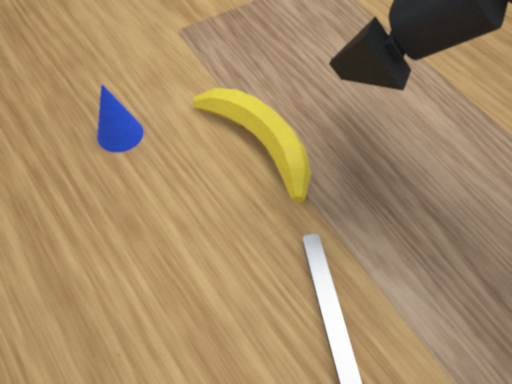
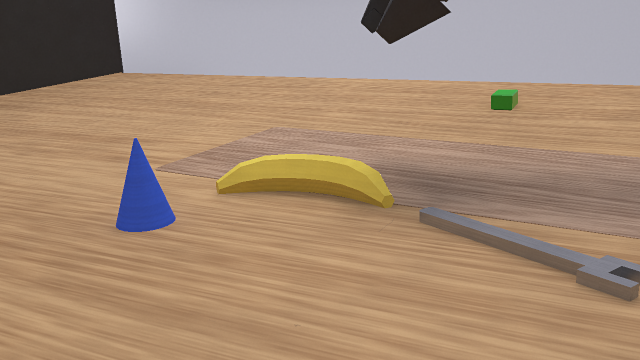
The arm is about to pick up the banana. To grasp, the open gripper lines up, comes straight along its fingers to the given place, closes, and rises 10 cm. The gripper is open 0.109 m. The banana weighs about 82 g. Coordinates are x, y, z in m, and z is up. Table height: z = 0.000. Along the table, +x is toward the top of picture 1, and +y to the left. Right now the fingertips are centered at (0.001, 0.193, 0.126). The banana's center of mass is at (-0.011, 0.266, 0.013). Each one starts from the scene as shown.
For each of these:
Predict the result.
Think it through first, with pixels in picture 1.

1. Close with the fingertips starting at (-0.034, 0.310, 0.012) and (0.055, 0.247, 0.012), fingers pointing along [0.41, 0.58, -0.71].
Open fingertips: (214, 148) and (280, 80)
Their height above the table: 0.012 m
Way in: clear.
The fingers overlap it by 0.031 m from their tips.
Width at the pads: 0.034 m
Once gripped, the pads press on it about 5° from head-on.
Weight: about 82 g
Center of mass: (261, 129)
The pads can hold that.
Answer: It's held firmly, and lifts cleanly.

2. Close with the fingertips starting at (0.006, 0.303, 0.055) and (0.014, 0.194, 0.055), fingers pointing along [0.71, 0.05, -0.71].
Open fingertips: (221, 83) and (341, 77)
Their height above the table: 0.055 m
Way in: clear.
Between the pads: nothing. They close 0.031 m to the side of it.
Answer: The fingers miss it, and close on air.
